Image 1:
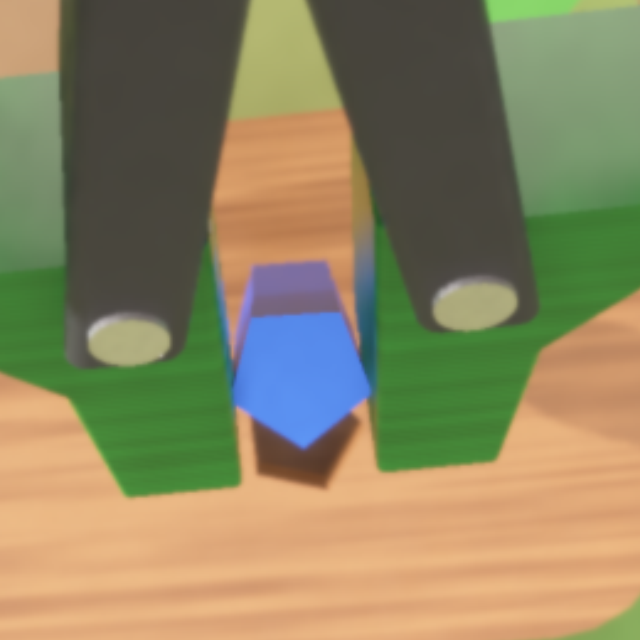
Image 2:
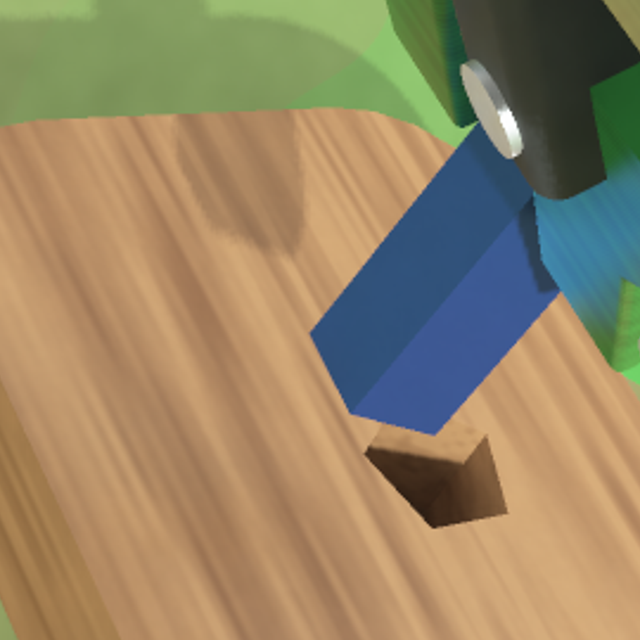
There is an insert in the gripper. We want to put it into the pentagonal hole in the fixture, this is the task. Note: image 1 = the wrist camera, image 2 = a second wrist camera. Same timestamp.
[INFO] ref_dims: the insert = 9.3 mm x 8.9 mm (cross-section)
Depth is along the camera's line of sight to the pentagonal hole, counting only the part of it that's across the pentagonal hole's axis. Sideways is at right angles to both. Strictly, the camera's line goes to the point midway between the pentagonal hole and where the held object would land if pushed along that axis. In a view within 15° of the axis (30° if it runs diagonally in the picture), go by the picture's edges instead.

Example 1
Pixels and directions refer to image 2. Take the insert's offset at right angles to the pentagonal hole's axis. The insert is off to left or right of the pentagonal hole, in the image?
Left

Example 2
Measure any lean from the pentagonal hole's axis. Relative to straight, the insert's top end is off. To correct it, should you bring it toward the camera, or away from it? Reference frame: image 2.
toward

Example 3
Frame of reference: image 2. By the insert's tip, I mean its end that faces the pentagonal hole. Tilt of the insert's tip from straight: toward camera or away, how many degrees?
Toward, 4°

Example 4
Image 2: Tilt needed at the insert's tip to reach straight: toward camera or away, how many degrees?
Away, 4°

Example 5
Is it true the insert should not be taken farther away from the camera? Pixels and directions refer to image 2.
No

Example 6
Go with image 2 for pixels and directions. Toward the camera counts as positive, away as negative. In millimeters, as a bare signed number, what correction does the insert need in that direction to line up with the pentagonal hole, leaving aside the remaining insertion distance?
-9.5

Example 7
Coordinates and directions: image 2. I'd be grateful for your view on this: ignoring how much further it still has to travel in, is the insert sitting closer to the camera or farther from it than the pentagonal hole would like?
closer

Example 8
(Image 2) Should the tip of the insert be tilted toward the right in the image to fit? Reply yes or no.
yes

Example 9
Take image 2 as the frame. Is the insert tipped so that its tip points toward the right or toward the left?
Its tip points toward the left.

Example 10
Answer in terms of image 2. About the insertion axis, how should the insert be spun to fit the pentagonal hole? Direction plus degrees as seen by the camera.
CCW 20°
